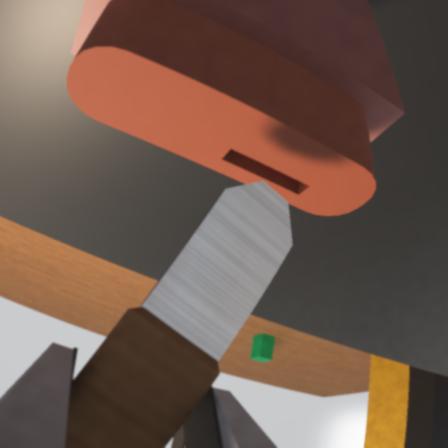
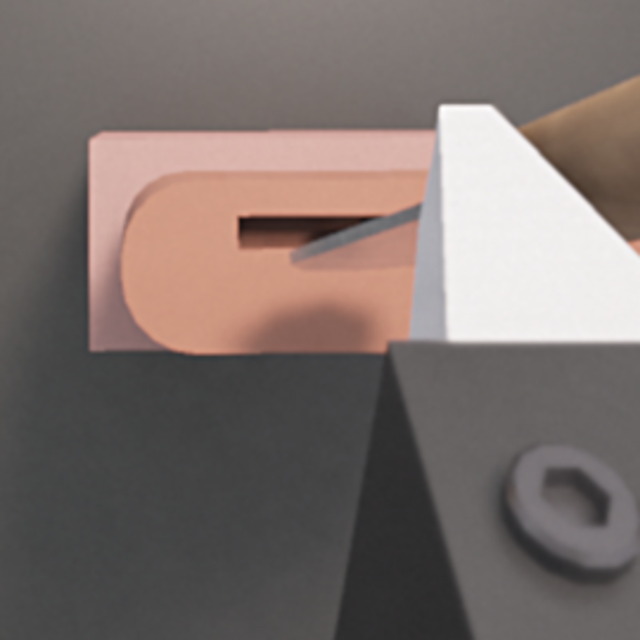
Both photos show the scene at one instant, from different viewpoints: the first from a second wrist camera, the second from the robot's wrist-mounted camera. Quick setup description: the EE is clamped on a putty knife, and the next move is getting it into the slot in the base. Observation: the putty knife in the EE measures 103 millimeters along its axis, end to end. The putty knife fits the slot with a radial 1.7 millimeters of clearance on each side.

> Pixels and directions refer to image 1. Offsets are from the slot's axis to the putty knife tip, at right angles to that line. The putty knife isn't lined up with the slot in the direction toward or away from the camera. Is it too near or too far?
Too near
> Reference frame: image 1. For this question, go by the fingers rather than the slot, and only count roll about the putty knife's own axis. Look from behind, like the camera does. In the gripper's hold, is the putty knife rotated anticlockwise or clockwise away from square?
It's rotated anticlockwise by 3 degrees.
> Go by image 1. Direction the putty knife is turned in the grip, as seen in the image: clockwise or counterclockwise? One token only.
counterclockwise
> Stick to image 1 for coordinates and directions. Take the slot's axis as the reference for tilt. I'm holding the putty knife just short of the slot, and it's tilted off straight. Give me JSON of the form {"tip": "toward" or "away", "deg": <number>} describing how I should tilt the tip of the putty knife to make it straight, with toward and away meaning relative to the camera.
{"tip": "away", "deg": 6}
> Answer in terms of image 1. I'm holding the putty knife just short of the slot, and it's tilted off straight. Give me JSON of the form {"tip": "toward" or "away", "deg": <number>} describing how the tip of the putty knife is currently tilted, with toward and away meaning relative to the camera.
{"tip": "toward", "deg": 6}
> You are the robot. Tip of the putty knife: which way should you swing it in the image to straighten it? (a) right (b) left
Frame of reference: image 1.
b
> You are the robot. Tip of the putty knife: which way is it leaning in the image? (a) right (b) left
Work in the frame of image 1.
a
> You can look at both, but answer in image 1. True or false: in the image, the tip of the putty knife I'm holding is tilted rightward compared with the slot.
True
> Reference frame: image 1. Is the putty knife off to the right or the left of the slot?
It's off to the right.
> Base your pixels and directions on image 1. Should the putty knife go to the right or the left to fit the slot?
It should go to the left.
